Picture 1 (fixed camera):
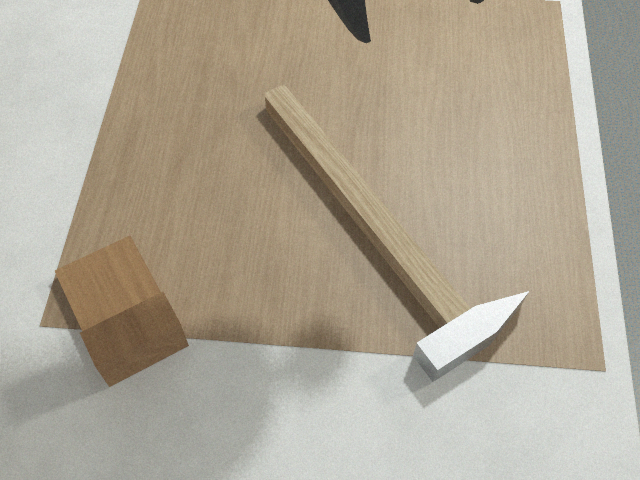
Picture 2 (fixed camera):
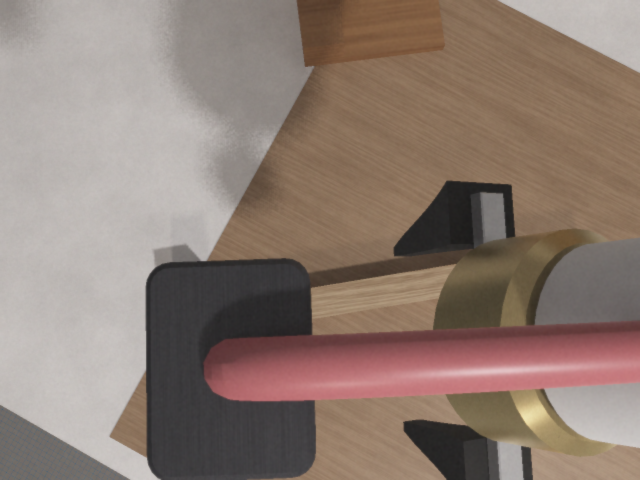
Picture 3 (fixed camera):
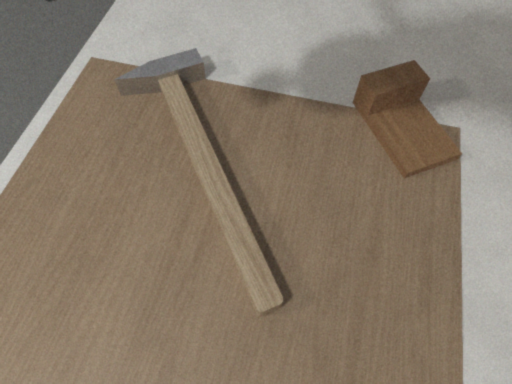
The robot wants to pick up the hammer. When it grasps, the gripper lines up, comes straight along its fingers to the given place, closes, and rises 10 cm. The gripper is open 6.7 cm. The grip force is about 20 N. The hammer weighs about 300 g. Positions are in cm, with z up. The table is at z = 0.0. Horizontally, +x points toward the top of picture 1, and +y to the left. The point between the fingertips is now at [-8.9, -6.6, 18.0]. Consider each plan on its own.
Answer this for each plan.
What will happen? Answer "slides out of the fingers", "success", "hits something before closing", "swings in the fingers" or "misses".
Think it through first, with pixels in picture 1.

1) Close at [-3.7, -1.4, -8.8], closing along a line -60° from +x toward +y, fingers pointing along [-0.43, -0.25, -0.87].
Open fingertips: [289, 228] and [354, 196]
Their height above the table: -8.8 cm
Way in: a finger hits the table at [327, 90].
Answer: hits something before closing

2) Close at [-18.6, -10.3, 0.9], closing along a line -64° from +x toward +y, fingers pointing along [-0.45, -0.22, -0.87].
Open fingertips: [411, 338] and [496, 298]
Their height above the table: 0.9 cm
Way in: clear.
The fingers overlap it by 1.2 cm from their tips.
Width at the pads: 2.1 cm
Once gripped, the pads press on it head-on.
Weight: about 300 g
Center of mass: [447, 312]
The pads can hold that.
Answer: success

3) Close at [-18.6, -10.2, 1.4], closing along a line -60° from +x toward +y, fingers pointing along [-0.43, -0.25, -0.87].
Open fingertips: [413, 337] and [495, 292]
Their height above the table: 1.4 cm
Way in: clear.
The fingers overlap it by 0.6 cm from their tips.
Width at the pads: 2.0 cm
Once gripped, the pads press on it head-on.
Weight: about 300 g
Center of mass: [447, 312]
The pads can hold that.
Answer: success

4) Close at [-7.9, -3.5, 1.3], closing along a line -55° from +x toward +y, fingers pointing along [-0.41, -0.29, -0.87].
Open fingertips: [315, 207] and [387, 164]
Their height above the table: 1.3 cm
Way in: clear.
The fingers overlap it by 0.7 cm from their tips.
Width at the pads: 1.9 cm
Once gripped, the pads press on it head-on.
Weight: about 300 g
Center of mass: [447, 312]
That's more twist than the pads can resist.
Answer: swings in the fingers

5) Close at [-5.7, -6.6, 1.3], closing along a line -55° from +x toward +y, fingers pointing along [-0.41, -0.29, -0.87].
Open fingertips: [357, 181] and [426, 141]
Their height above the table: 1.3 cm
Way in: a finger hits the hammer at [350, 176].
Answer: hits something before closing

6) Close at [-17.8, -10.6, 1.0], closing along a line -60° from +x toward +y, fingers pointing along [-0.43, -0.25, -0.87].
Open fingertips: [417, 328] and [498, 284]
Their height above the table: 1.0 cm
Way in: clear.
The fingers overlap it by 1.0 cm from their tips.
Width at the pads: 1.9 cm
Once gripped, the pads press on it head-on.
Weight: about 300 g
Center of mass: [447, 312]
The pads can hold that.
Answer: success
